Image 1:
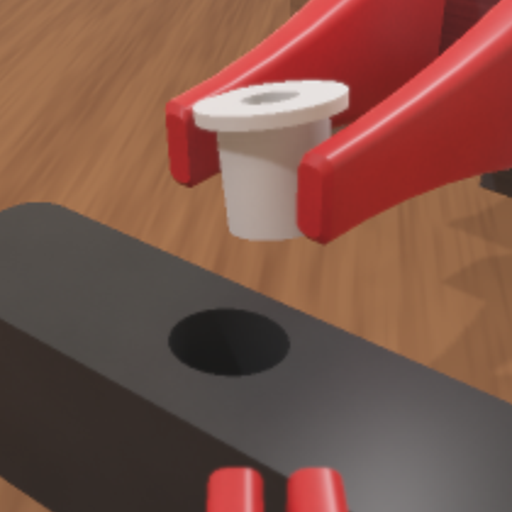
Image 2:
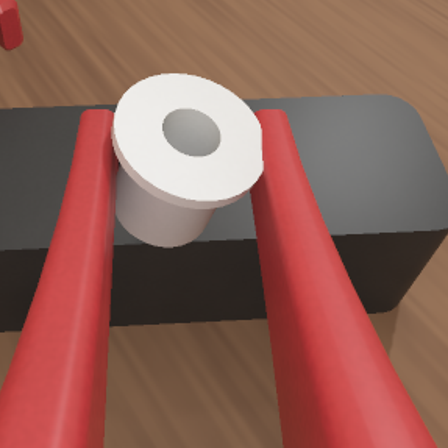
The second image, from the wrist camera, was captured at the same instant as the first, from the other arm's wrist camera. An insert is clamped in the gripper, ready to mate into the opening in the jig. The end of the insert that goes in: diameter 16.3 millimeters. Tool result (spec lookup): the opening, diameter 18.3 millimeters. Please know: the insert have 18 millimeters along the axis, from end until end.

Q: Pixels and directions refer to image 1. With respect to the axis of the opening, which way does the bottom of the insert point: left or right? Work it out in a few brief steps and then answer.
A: Bottom at [282, 222]
10 mm back along its center line: [275, 155]
If it were straight, that would be at [287, 158]
The difference has a component of 11.8 px left
At about 6.89 px/mm, that's 11.8 / 6.89 = 1.7 mm
Its top leans asin(1.7 / 10) = 10° that way, so its bottom points right
Final answer: Right
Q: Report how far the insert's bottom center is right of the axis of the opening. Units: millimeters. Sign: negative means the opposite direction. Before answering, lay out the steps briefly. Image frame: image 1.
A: Bottom at [282, 222], opening at [229, 340]
Gap along the axis ≈ 13.8 mm
Pushed straight in, it lands at [276, 300]
Its miss has a component of 44.1 px right
Scale that way ≈ 6.43 px/mm
Offset = 44.1 / 6.43 = 6.9 mm
Final answer: +6.9
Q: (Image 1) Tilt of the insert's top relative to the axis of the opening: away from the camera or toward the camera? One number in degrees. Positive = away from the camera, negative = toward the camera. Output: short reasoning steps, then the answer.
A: Bottom at [282, 222]
10 mm back along its center line: [275, 155]
If it were straight, that would be at [287, 158]
The difference has a component of 3.9 px away from the camera
At about 2.7 px/mm, that's 3.9 / 2.7 = 1.4 mm
Its top leans asin(1.4 / 10) = 8° that way, so its bottom points toward the camera
Final answer: +8
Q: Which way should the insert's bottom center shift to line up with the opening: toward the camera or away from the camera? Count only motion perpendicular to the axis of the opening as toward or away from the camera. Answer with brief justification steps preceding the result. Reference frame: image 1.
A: Image 1: bottom at [282, 222], opening at [229, 340]
Image 2: bottom at [161, 200], opening at [147, 176]
Let g be the gap along the axis, d the offset away from image 1's camera, and s the offset to the right in image 1
s ≈ 6.9 mm
In image 1 it looks 18.3 mm out along the axis: 0.83 g + 0.55 d - 0.02 s = 18.3
In image 2 it looks -3.9 mm out along the axis: 0.56 g - 0.65 d - 0.5 s = -3.9
Solving: g = 13.8 mm, d = 12.6 mm
Final answer: Toward
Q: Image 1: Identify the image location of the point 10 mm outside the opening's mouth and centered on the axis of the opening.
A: [231, 282]
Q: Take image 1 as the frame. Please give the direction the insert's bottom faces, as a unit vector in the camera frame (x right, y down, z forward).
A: [0.13, 0.86, 0.49]
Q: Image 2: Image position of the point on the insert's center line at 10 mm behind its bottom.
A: [177, 165]
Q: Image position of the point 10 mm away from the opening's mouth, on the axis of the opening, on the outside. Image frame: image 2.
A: [147, 144]
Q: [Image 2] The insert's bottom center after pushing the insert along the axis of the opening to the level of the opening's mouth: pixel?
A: [160, 242]
